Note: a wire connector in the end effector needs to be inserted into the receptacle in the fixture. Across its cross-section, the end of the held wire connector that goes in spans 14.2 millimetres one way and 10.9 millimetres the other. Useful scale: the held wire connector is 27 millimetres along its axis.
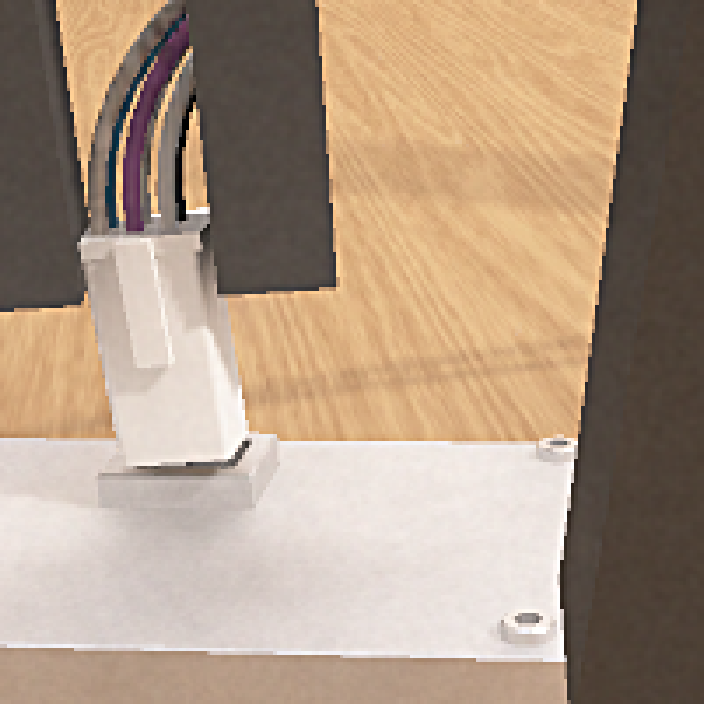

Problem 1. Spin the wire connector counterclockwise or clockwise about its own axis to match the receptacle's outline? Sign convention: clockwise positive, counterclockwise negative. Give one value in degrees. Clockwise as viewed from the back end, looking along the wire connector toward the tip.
0
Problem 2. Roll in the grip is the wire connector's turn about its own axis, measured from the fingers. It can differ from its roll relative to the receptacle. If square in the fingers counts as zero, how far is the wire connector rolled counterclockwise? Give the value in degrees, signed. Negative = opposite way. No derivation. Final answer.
-11
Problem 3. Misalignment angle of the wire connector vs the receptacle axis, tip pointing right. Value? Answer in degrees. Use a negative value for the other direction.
4
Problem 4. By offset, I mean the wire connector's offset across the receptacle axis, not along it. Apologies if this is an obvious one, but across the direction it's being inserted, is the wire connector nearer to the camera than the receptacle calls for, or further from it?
nearer
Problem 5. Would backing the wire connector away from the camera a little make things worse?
No
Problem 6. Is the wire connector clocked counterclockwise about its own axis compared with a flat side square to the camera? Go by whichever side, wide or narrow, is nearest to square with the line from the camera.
No
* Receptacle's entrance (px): [188, 452]
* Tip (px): [185, 449]
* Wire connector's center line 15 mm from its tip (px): [164, 330]
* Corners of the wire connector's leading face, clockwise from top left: [142, 439], [249, 431], [231, 460], [119, 468]
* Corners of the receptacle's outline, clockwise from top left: [145, 437], [254, 438], [234, 468], [121, 467]
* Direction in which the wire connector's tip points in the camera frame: [0.11, 0.87, 0.48]
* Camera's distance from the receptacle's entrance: 22.5 cm
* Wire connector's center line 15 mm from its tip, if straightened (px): [173, 330]
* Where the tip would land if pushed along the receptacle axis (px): [187, 466]
